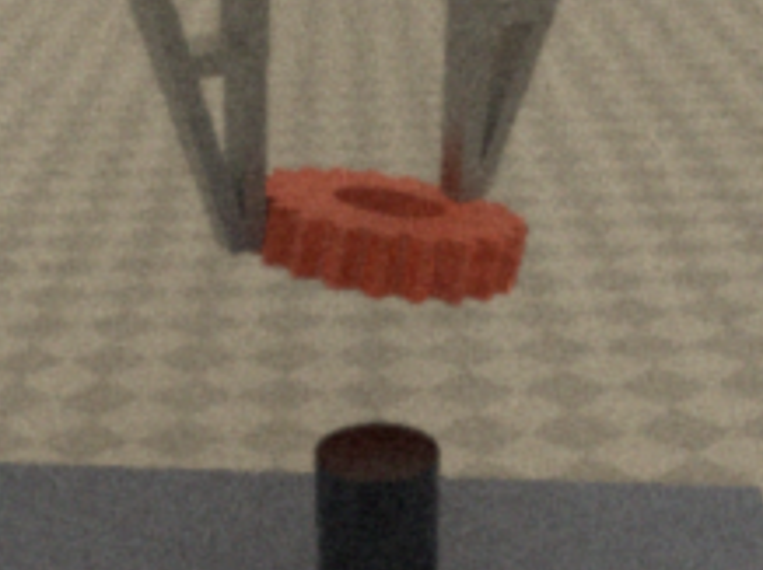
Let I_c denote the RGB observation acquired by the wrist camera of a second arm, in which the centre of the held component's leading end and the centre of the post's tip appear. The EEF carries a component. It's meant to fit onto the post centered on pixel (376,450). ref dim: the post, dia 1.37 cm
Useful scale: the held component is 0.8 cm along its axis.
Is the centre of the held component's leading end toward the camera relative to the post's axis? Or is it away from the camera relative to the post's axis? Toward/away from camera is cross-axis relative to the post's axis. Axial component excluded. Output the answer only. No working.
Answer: Away
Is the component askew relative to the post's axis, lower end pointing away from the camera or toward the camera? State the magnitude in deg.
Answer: Toward, 6°
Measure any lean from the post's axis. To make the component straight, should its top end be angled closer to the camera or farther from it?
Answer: It should be angled closer to the camera.
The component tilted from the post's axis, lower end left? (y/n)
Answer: Yes
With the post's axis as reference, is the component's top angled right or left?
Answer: Right
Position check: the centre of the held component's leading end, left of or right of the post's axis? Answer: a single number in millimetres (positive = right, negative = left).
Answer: 0.4
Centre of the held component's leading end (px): (378, 259)
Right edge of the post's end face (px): (440, 450)
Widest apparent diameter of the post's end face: 126 px
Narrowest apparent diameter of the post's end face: 59 px
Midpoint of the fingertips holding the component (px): (355, 219)
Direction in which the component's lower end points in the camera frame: [-0.13, 0.90, 0.42]
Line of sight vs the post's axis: 62°
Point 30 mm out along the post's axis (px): (375, 181)
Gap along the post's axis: 7.3 mm
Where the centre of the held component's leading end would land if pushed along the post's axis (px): (379, 312)
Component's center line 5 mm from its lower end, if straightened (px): (378, 222)
